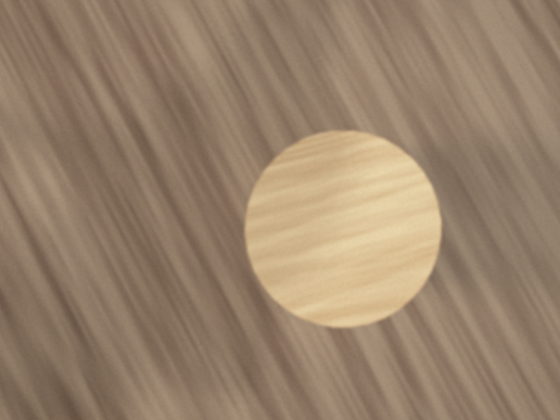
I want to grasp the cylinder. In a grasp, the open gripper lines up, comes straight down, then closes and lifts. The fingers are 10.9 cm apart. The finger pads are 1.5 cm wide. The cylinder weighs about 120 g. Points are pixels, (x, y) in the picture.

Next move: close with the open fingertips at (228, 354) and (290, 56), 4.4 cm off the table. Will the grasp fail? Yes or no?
Yes
